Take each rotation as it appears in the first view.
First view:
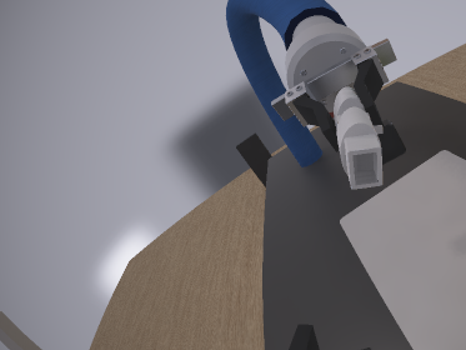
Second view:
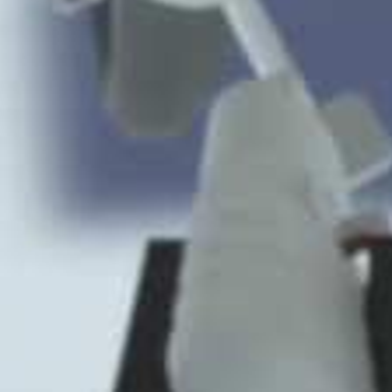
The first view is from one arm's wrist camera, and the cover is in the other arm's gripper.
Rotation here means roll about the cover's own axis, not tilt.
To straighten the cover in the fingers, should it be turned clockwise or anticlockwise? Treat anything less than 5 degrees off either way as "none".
Anticlockwise
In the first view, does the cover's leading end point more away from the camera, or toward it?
Toward
